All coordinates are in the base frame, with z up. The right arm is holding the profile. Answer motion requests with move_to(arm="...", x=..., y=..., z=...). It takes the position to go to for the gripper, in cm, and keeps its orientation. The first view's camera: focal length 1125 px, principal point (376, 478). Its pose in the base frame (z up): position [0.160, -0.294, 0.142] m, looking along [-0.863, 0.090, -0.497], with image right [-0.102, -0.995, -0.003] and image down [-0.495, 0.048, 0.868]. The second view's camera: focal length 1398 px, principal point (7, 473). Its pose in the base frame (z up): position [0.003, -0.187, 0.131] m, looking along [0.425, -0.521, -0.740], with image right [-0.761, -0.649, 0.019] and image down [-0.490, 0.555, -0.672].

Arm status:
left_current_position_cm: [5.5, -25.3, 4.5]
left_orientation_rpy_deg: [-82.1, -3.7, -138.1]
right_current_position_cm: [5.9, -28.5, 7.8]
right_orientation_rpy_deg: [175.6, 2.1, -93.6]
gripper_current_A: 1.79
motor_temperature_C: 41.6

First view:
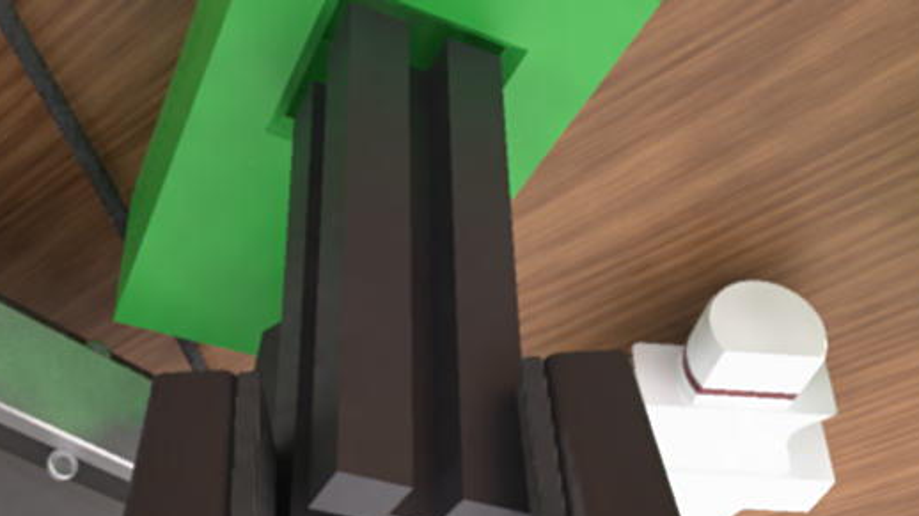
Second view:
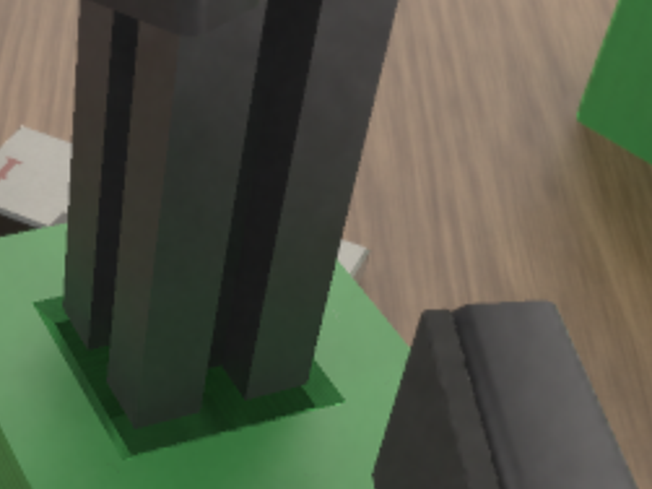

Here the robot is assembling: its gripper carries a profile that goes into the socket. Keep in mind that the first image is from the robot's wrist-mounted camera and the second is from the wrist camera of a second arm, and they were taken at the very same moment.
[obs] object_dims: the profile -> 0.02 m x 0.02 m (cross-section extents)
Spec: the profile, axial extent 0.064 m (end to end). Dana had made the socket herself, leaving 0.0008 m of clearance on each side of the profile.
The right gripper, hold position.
move_to(arm="right", x=5.9, y=-28.5, z=7.8)

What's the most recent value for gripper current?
1.79 A
